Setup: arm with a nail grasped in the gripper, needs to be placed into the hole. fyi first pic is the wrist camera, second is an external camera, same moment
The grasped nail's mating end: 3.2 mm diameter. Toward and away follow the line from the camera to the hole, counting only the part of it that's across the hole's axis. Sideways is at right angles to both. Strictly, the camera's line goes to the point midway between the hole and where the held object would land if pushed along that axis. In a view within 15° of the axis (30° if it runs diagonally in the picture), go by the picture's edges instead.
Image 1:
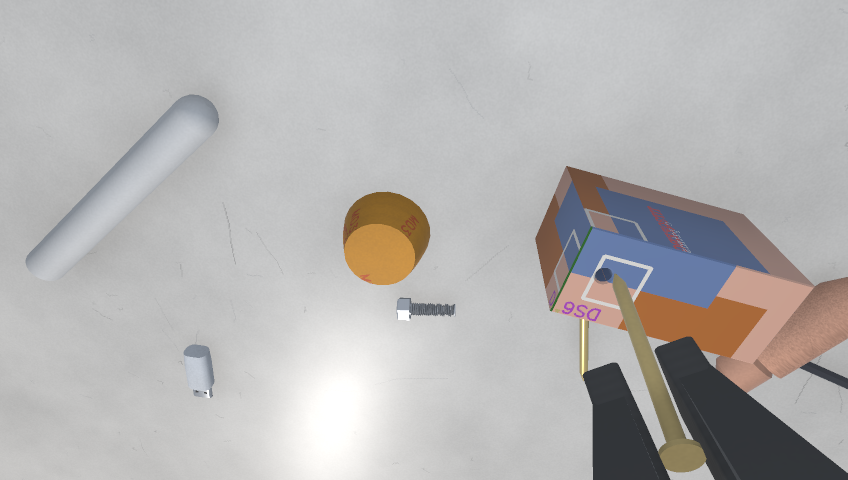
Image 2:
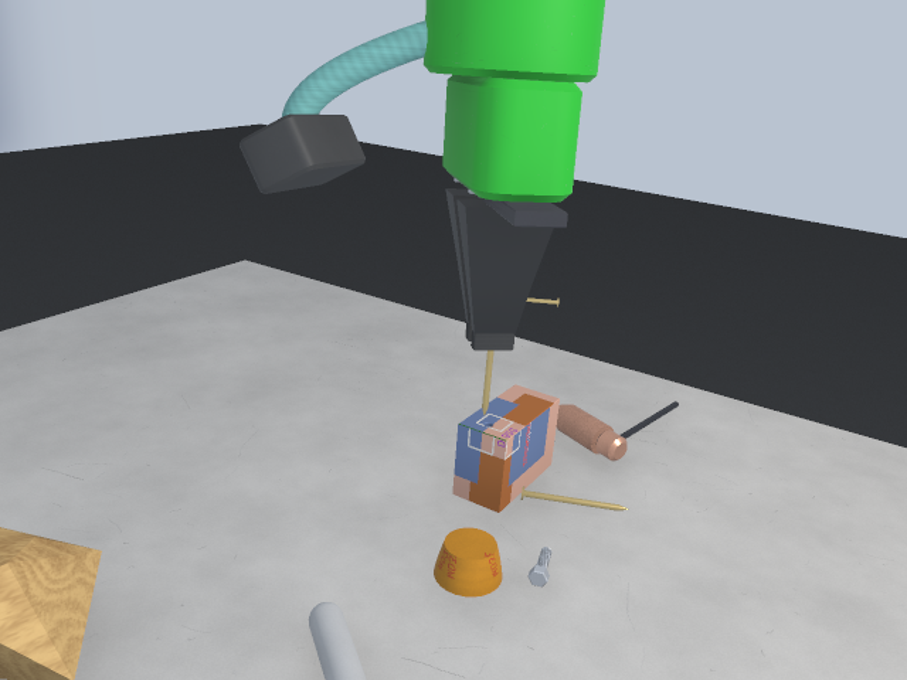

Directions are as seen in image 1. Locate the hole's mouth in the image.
(604, 275)

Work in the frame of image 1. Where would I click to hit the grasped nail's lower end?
(615, 274)

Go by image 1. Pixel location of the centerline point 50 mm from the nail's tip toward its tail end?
(675, 438)

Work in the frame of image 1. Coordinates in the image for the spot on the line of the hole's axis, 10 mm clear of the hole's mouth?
(612, 298)

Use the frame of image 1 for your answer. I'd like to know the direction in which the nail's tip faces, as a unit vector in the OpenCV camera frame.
[0.12, -0.51, 0.85]

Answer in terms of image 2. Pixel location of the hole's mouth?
(488, 424)

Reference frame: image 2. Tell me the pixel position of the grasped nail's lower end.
(484, 415)

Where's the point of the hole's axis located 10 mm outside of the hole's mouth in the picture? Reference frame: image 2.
(490, 406)

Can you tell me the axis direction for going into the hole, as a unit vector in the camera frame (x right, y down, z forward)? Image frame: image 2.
[-0.07, 0.92, 0.38]

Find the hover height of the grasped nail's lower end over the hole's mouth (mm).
3.7 mm

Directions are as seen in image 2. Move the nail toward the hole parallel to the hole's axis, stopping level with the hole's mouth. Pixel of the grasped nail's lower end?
(483, 422)

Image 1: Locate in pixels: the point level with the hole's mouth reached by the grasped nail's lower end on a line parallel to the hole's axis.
(611, 266)

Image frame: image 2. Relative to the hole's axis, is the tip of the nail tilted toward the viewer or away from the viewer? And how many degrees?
Away, 2 degrees

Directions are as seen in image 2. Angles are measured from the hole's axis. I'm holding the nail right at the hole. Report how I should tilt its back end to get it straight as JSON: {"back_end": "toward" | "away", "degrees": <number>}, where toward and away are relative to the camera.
{"back_end": "away", "degrees": 2}

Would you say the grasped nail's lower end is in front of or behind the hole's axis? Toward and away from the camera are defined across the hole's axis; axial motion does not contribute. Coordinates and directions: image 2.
Behind

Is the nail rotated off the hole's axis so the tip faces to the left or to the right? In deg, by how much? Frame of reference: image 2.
0 degrees
